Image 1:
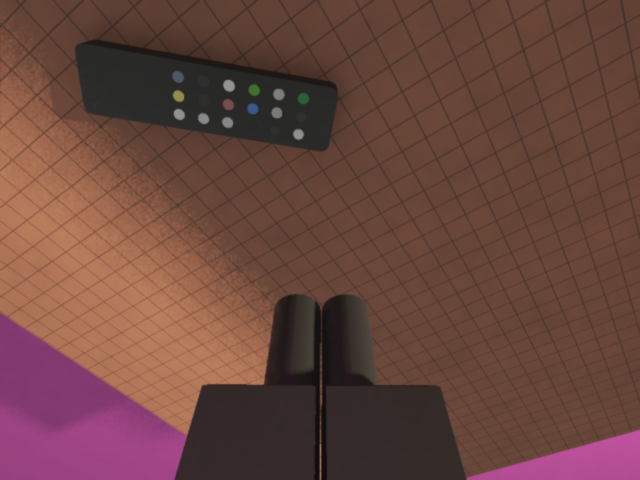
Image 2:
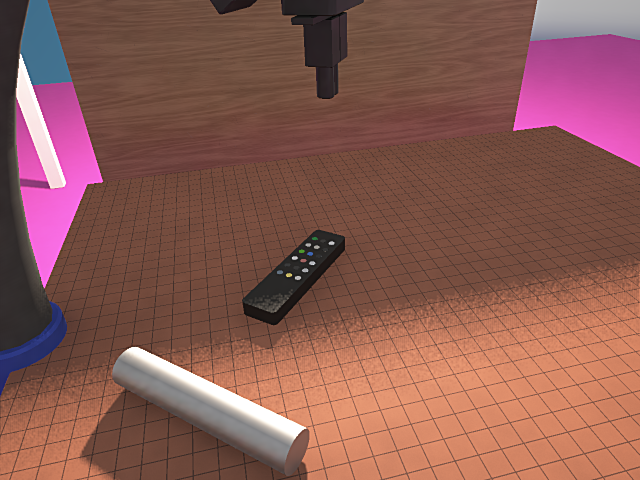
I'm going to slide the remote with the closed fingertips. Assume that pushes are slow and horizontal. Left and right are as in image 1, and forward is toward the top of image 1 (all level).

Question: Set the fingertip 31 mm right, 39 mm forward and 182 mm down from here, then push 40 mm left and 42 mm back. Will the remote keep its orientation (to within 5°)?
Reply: No
